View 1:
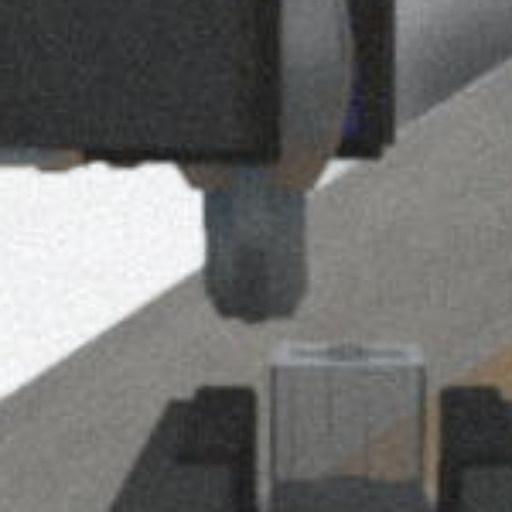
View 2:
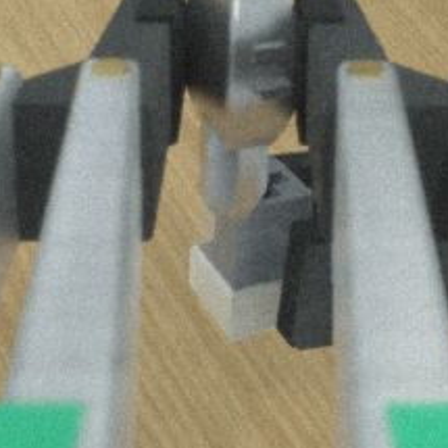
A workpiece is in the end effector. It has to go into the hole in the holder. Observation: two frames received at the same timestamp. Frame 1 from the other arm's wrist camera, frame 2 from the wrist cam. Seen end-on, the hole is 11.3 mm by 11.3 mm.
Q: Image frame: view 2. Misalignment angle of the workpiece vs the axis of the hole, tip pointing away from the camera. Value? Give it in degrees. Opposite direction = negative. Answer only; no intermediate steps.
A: -0.6
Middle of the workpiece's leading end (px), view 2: [231, 207]
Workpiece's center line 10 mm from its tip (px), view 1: [255, 222]
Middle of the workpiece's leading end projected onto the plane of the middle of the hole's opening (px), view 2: [231, 221]
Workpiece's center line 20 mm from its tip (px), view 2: [237, 92]

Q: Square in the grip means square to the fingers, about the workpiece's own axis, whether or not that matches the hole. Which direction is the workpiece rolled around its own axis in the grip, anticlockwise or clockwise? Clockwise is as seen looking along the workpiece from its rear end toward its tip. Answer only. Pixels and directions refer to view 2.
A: Anticlockwise
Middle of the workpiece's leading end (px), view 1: [256, 317]
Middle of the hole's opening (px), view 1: [347, 353]

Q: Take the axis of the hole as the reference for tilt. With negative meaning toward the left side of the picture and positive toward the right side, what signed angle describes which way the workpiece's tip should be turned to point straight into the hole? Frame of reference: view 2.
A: +2.1°

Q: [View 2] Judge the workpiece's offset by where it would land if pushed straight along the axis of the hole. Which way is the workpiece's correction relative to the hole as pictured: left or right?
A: Right

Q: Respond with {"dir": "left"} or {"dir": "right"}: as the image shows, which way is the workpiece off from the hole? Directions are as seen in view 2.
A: {"dir": "left"}
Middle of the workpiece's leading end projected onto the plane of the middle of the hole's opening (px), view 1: [257, 340]
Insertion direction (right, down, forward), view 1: [0.00, 0.99, 0.14]
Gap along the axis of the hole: 2.4 mm
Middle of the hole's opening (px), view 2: [256, 182]
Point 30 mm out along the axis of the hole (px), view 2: [258, 20]

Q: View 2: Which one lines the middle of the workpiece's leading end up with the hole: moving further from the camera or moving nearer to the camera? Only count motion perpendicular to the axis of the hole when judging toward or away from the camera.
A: Further

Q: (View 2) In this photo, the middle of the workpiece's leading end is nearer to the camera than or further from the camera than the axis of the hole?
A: Nearer
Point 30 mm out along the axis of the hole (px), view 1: [347, 45]
